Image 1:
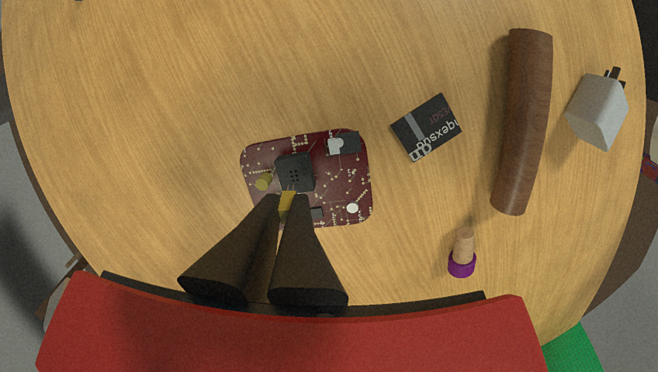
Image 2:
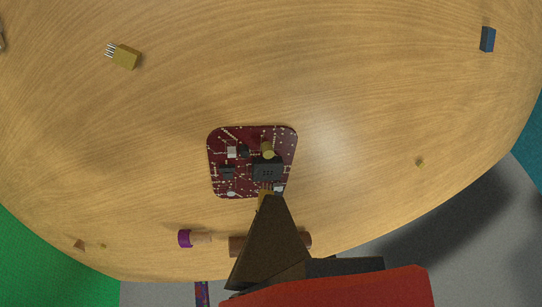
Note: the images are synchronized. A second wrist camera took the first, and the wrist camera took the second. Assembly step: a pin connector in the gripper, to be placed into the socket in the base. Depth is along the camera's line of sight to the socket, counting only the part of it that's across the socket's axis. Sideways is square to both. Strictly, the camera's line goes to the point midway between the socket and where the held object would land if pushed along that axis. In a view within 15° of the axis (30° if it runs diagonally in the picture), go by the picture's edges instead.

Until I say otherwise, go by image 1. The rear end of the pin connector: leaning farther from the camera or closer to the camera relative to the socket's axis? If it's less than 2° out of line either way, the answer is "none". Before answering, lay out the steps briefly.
Tip at [291, 189]
10 mm back along its center line: [288, 203]
If it were straight, that would be at [286, 200]
The difference has a component of 2.3 px farther from the camera
At about 1.83 px/mm, that's 2.3 / 1.83 = 1.3 mm
Its rear end leans asin(1.3 / 10) = 7° that way, so its tip points closer to the camera
Final answer: farther
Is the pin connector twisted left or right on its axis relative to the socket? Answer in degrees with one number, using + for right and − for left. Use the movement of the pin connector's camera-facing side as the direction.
11
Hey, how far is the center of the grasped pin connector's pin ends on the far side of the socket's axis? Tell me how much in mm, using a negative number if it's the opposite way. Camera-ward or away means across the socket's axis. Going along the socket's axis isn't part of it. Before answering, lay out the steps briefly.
Image 1: tip at [291, 189], socket at [294, 176]
Image 2: tip at [266, 184], socket at [267, 172]
Let g be the gap along the axis, d the offset away from image 1's camera, and s the offset to the right in image 1
s ≈ 1.7 mm
In image 1 it looks 6.5 mm out along the axis: 0.47 g + 0.88 d - 0.01 s = 6.5
In image 2 it looks 7.2 mm out along the axis: 0.76 g - 0.51 d + 0.41 s = 7.2
Solving: g = 10.0 mm, d = 2.1 mm
Final answer: 2.1
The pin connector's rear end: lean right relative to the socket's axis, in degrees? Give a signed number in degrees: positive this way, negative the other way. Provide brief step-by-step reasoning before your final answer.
Tip at [291, 189]
10 mm back along its center line: [288, 203]
If it were straight, that would be at [286, 200]
The difference has a component of 3.3 px right
At about 2.22 px/mm, that's 3.3 / 2.22 = 1.5 mm
Its rear end leans asin(1.5 / 10) = 9° that way, so its tip points left
Final answer: 9
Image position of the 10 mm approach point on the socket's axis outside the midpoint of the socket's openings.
[289, 184]
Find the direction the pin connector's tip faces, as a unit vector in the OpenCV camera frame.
[0.00, -0.61, 0.79]
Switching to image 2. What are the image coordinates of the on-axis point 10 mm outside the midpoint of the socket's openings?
[270, 184]
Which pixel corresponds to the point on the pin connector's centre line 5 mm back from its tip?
[266, 191]
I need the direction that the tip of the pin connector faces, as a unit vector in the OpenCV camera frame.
[0.01, -0.70, 0.71]
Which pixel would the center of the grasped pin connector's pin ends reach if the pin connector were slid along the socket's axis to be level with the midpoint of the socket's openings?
[263, 173]
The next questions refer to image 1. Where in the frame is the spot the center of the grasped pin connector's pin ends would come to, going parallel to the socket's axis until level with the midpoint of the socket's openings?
[295, 180]
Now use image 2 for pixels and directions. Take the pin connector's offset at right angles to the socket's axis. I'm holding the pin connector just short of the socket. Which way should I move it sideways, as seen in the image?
Right.
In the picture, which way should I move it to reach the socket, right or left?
right
